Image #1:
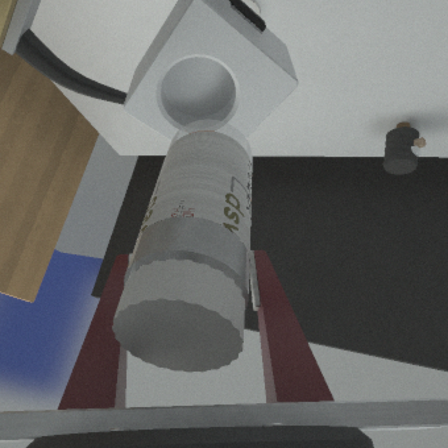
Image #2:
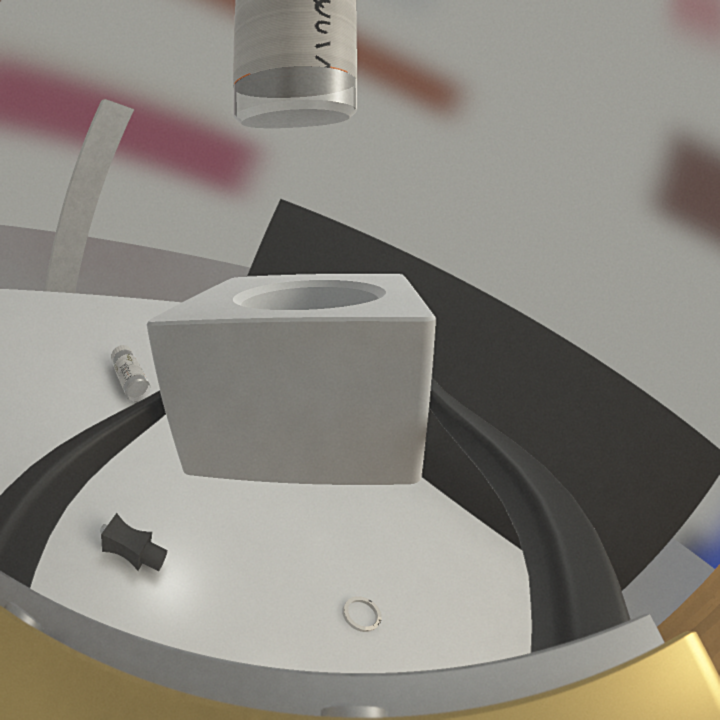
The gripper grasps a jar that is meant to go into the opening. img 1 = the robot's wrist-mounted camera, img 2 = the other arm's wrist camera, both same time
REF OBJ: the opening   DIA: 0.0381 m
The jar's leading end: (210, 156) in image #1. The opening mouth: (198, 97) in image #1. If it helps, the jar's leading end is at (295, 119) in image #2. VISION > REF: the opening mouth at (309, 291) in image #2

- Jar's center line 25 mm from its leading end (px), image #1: (203, 192)
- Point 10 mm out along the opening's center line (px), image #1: (197, 107)
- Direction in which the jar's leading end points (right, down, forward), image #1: [0.13, -0.68, 0.72]
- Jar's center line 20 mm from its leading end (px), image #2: (295, 56)
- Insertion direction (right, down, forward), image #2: [0.00, 0.93, 0.37]
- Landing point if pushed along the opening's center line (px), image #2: (298, 288)
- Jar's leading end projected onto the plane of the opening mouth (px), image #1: (210, 97)
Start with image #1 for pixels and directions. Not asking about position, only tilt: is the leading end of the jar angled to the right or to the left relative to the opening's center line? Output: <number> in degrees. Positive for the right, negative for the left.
5
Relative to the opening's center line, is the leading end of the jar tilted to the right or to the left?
Right
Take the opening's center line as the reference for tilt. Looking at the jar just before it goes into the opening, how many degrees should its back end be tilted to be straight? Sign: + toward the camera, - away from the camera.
-4°
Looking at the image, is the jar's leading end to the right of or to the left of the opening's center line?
Right
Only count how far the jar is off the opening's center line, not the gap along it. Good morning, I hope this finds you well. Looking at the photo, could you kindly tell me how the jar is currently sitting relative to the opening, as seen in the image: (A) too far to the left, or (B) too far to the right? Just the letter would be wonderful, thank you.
B
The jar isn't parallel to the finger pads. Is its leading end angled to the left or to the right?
Right
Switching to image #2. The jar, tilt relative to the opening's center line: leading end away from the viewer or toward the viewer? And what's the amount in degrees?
Away, 7°
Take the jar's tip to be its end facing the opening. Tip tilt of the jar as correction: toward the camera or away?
As correction, the tip should be tilted 7° toward the camera.
